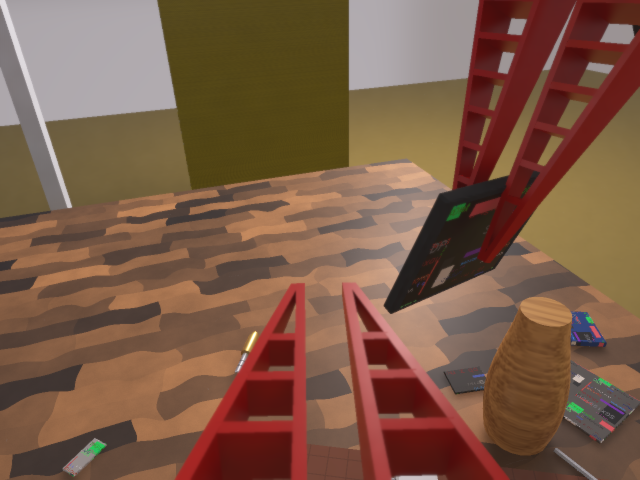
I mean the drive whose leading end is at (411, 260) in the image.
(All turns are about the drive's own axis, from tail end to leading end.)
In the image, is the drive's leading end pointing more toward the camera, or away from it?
Toward
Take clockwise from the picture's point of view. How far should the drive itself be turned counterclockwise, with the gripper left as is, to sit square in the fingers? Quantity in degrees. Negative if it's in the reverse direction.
19
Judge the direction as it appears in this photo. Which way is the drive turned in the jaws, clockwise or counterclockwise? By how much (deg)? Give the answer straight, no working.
Clockwise, 19°
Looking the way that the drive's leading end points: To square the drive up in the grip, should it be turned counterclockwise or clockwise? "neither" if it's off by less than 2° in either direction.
Clockwise
